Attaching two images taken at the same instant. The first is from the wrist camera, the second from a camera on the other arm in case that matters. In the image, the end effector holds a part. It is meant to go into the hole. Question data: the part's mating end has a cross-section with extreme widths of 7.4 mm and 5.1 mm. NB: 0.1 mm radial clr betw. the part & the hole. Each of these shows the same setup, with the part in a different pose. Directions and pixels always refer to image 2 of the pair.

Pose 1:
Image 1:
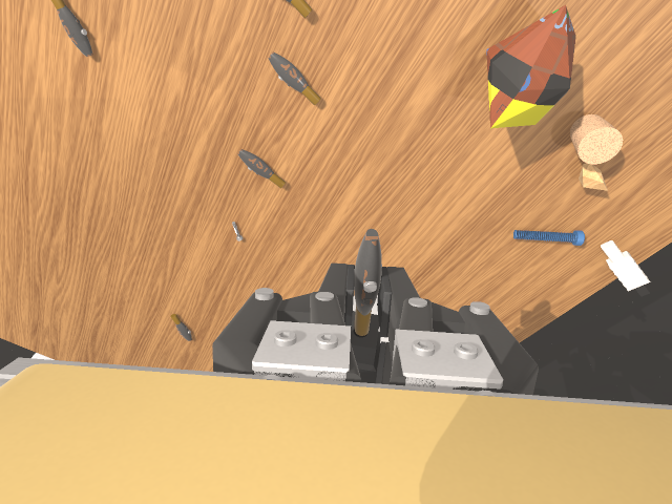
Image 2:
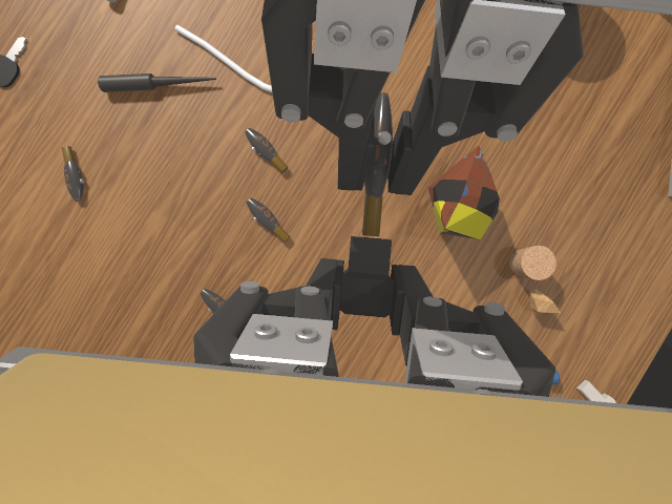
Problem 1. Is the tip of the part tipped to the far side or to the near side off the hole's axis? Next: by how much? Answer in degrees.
0°
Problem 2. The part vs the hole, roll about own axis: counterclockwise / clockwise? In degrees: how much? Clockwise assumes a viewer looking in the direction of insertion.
Counterclockwise, 12°
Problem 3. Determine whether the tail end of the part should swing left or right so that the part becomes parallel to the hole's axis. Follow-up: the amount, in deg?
0°
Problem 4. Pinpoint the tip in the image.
(370, 236)
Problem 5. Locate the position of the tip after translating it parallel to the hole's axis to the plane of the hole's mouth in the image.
(370, 237)

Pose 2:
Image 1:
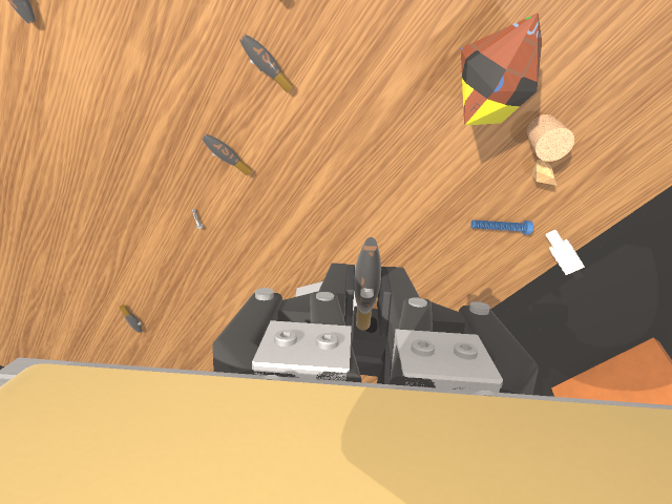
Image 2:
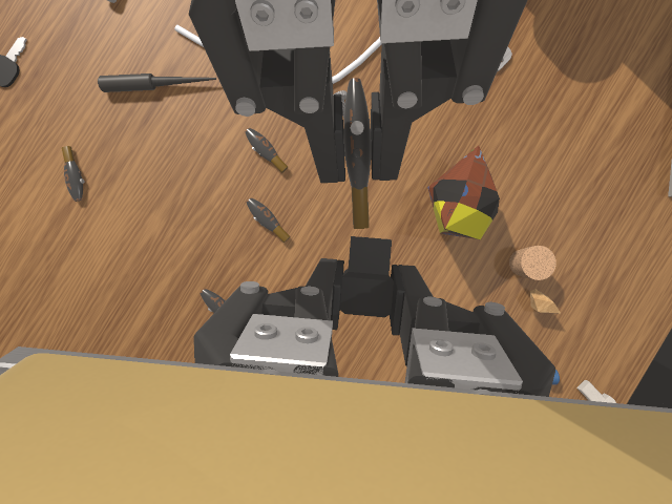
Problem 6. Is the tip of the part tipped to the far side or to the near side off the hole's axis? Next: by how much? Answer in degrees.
Far side, 7°
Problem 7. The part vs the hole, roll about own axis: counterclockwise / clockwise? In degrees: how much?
0°
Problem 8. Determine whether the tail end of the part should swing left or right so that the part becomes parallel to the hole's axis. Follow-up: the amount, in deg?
Right, 7°
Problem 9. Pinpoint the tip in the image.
(361, 227)
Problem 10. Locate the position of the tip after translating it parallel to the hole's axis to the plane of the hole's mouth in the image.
(360, 237)
